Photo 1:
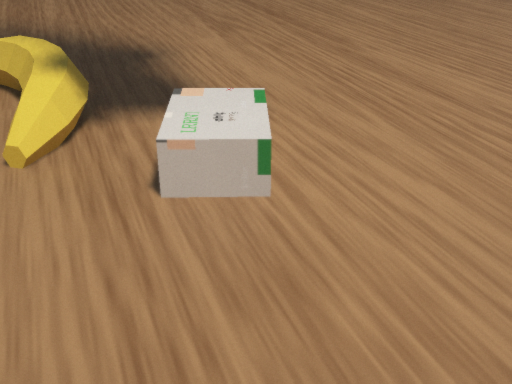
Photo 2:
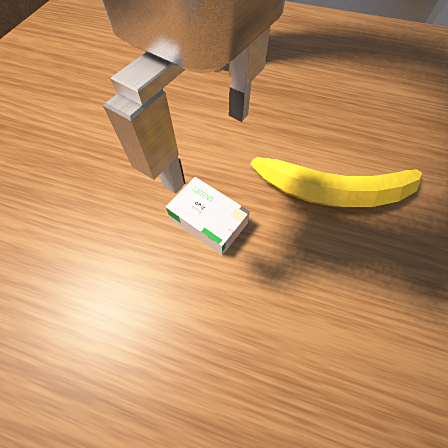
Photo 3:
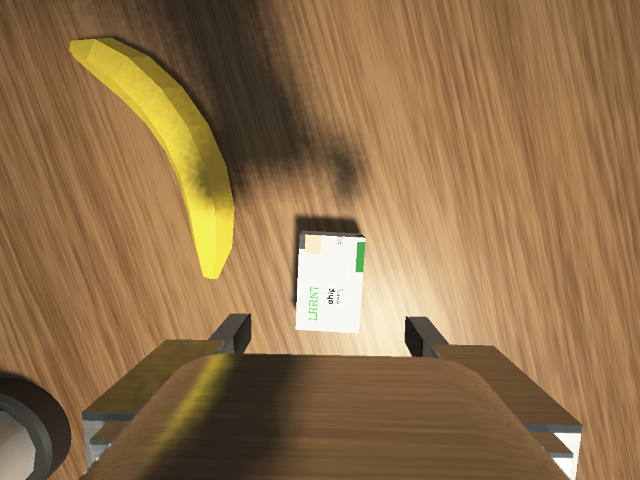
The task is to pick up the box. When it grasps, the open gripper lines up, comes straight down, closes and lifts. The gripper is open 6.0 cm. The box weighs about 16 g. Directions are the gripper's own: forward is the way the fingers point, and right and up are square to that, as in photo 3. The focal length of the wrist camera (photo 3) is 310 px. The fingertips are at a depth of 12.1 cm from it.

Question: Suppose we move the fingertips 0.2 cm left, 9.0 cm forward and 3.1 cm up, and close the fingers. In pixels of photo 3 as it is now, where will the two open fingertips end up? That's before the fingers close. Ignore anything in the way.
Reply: (280, 226) and (370, 227)

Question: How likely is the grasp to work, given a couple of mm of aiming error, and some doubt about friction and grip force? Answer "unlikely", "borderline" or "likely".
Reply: unlikely
